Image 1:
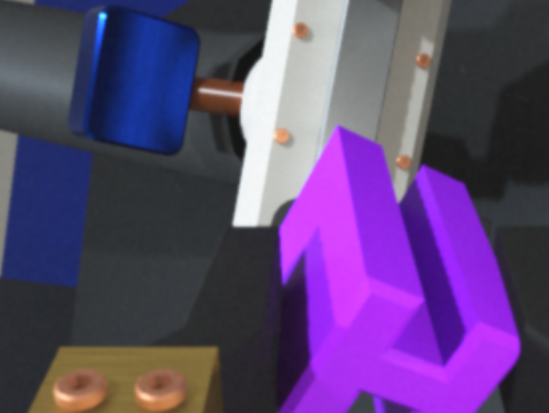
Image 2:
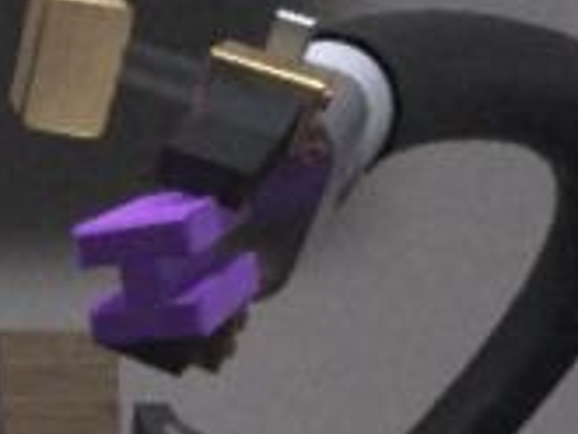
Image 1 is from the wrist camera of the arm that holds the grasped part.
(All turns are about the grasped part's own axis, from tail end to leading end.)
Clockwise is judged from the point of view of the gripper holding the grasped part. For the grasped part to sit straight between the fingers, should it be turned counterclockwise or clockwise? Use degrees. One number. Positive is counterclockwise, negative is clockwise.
28
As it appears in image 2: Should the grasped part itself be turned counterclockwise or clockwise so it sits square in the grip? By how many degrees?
clockwise, 28°
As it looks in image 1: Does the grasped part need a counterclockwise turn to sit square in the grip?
yes
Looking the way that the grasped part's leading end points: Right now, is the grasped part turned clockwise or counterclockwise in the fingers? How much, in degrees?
clockwise, 28°
